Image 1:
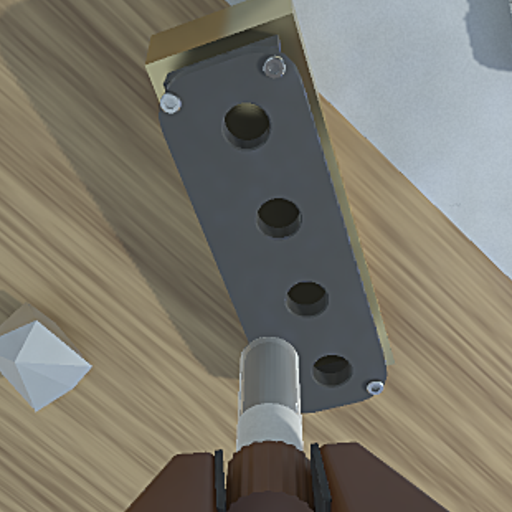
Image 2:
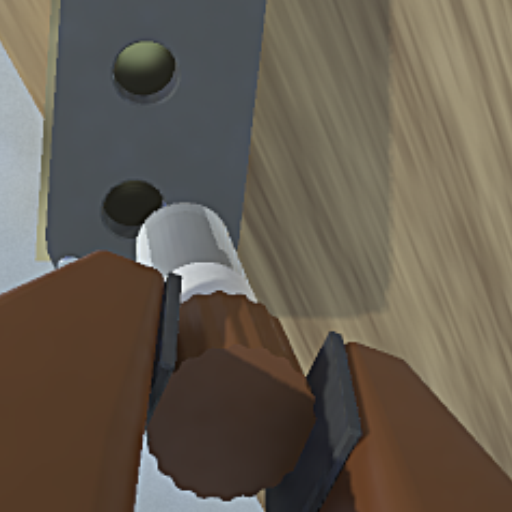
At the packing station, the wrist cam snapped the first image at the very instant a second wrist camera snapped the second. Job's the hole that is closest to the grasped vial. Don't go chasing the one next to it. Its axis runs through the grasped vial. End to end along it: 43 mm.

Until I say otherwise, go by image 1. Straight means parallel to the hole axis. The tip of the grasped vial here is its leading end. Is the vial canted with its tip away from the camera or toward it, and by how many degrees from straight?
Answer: Tip toward the camera, 2°
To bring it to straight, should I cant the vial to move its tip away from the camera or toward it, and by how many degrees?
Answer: Tip away from the camera, 2°
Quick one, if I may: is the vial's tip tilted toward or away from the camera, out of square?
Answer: Toward
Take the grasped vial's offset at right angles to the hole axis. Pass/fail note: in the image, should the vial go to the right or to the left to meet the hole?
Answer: To the right
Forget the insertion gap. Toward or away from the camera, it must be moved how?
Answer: Away from the camera
